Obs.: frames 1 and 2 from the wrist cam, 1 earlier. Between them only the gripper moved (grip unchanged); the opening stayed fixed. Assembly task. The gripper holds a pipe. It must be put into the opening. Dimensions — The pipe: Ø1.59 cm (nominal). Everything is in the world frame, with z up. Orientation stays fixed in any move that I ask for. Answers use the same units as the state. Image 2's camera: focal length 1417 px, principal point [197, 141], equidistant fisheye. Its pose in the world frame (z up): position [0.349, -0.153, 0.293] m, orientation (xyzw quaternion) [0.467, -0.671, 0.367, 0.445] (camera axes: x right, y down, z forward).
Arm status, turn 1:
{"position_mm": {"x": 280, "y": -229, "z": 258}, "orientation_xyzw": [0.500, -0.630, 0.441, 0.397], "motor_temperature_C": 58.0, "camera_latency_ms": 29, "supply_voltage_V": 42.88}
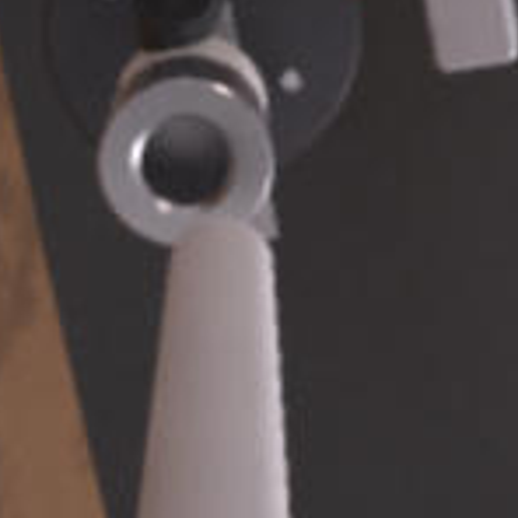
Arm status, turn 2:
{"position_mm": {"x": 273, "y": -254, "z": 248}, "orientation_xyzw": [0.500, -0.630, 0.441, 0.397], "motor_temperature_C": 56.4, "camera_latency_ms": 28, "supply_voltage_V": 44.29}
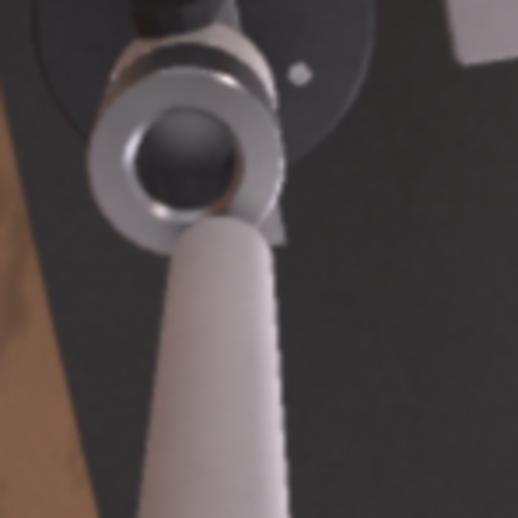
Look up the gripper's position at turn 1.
{"x": 280, "y": -229, "z": 258}
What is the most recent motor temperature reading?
56.4 C
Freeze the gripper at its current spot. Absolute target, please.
{"x": 273, "y": -254, "z": 248}
